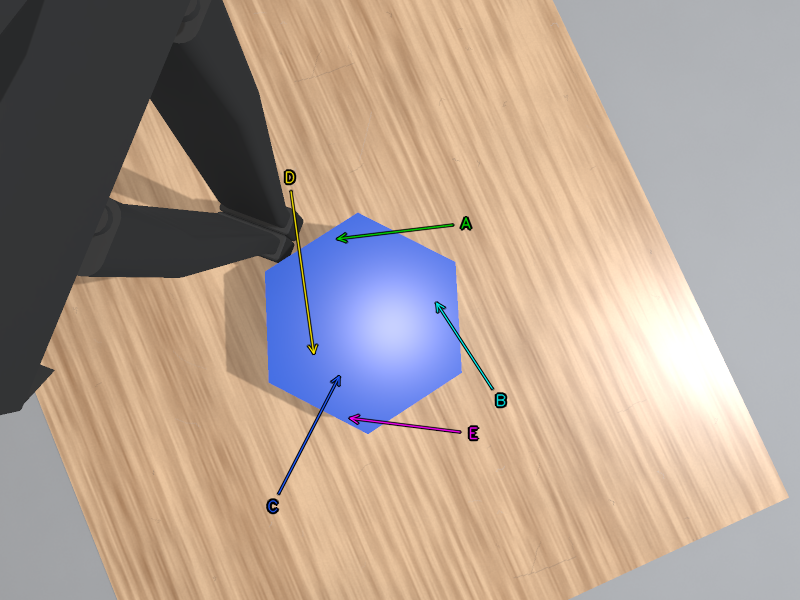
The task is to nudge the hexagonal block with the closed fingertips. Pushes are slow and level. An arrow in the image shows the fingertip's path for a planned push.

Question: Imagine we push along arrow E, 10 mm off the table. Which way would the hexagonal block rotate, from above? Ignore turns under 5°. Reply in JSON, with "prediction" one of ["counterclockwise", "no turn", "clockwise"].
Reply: {"prediction": "clockwise"}

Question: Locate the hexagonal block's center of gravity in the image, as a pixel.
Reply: (365, 322)
